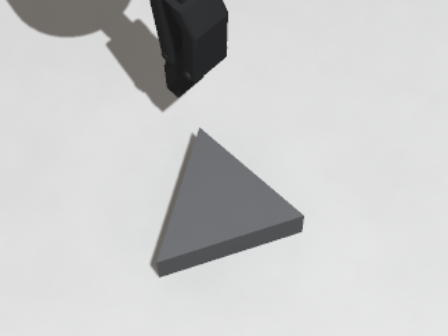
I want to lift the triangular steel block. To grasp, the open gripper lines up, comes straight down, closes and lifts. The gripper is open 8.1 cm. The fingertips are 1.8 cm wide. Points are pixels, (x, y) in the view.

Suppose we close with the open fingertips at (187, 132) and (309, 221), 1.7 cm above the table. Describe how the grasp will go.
It's held firmly, and lifts cleanly.
